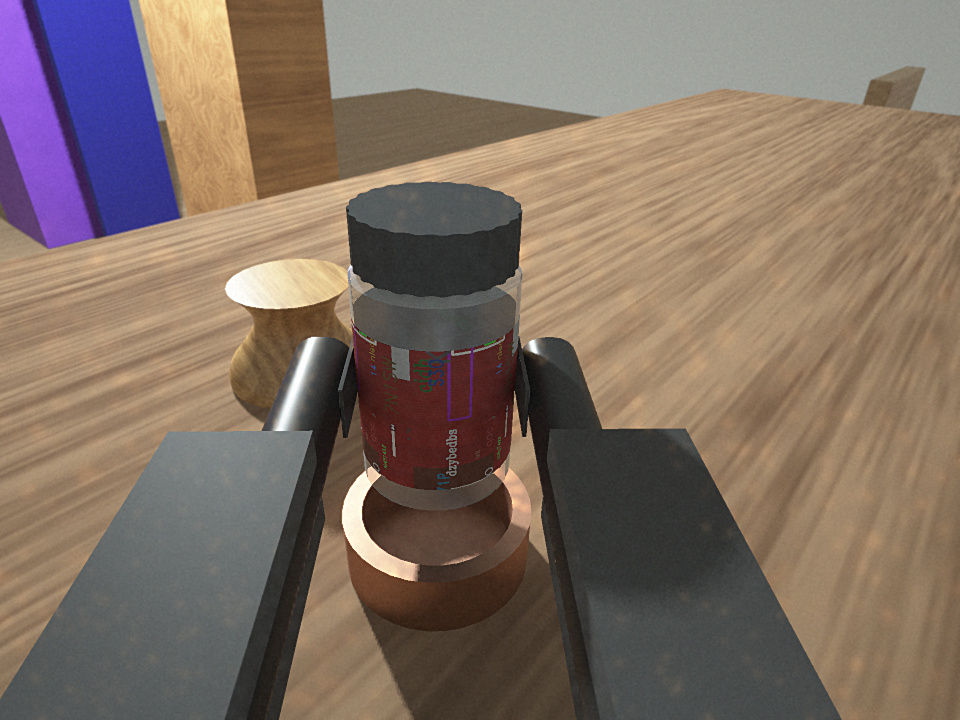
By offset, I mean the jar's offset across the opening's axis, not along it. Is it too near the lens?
No
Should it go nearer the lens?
Yes
